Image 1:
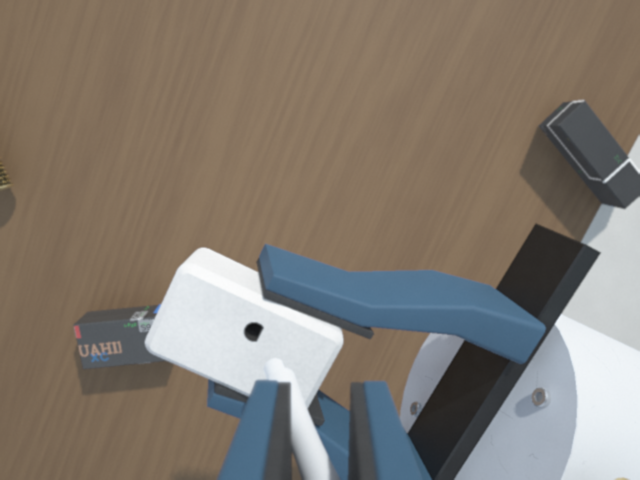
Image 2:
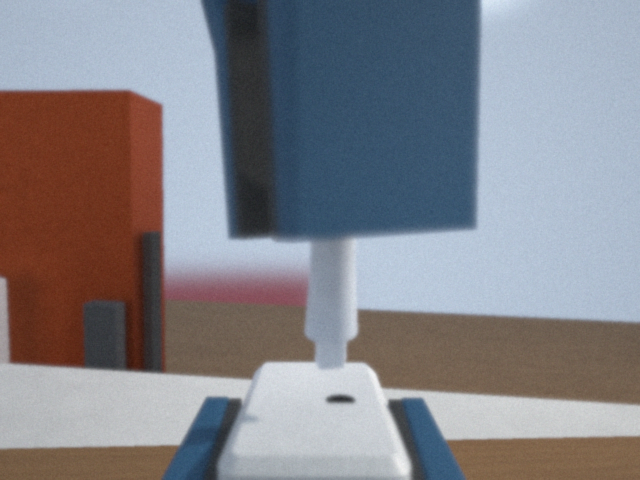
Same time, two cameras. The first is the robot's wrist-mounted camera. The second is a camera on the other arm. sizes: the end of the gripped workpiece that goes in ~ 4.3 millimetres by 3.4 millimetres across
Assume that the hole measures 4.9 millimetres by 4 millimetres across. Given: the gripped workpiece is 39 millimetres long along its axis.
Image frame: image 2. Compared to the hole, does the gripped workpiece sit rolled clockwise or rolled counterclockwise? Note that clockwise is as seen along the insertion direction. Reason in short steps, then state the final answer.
Across its leading end, its midline runs from (315, 365) to (344, 362)
Matched to the hole, that would run from (315, 364) to (344, 364)
So it's rolled about 9° counterclockwise
Answer: counterclockwise
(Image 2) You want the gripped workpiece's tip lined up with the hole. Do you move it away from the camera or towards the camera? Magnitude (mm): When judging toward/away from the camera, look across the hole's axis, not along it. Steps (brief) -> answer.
Image 2: leading end at (330, 364), hole at (340, 399)
Image 1: leading end at (273, 366), hole at (254, 332)
Let g be the gap along the axis, d the offset away from image 2's camera, and s the offset to the right in image 2
s ≈ -1.6 mm
In image 2 it looks 4.9 mm out along the axis: 0.93 g + 0.36 d = 4.9
In image 1 it looks 5.8 mm across the axis (right is positive): -0.98 d + 0.22 s = 5.8
Solving: g = 7.7 mm, d = -6.3 mm
Answer: away, 6.3 mm
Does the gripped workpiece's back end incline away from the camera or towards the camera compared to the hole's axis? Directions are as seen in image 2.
towards
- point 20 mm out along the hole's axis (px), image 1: (241, 376)
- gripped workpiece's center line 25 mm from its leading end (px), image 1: (310, 457)
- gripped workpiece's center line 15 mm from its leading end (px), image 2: (332, 272)
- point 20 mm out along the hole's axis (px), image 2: (341, 275)
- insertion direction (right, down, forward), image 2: [-0.01, 1.00, 0.04]
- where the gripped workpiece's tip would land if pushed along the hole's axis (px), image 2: (329, 416)
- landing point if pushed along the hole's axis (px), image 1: (275, 350)
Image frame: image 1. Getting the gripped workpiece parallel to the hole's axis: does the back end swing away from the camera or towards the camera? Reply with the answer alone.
towards
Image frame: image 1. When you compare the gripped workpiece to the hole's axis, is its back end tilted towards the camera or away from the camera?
away
